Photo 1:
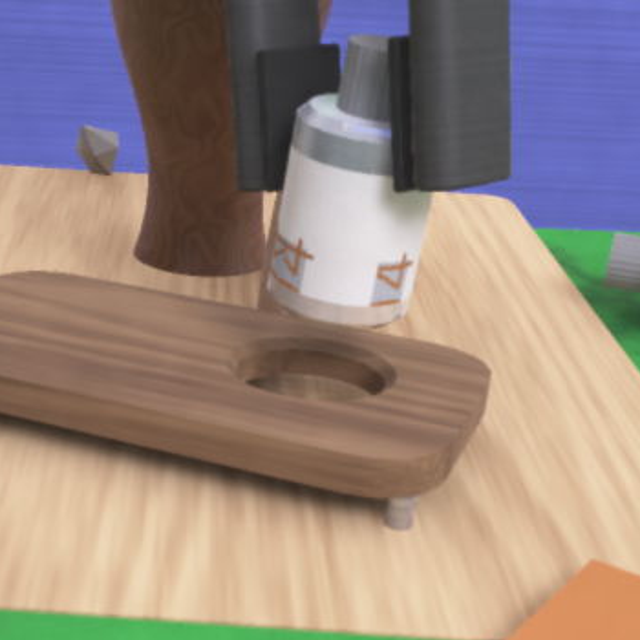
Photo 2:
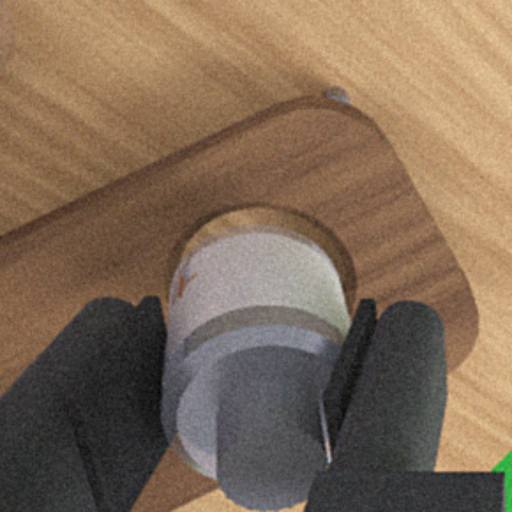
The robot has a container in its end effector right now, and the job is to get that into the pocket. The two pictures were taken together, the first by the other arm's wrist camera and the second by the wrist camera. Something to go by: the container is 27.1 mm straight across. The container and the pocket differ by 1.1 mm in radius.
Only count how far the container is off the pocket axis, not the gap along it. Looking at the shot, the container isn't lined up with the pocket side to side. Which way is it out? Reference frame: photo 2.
Left
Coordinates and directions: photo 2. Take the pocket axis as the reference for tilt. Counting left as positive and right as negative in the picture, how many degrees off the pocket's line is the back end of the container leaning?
-5°
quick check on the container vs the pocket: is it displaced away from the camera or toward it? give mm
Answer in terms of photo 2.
toward the camera, 4.9 mm
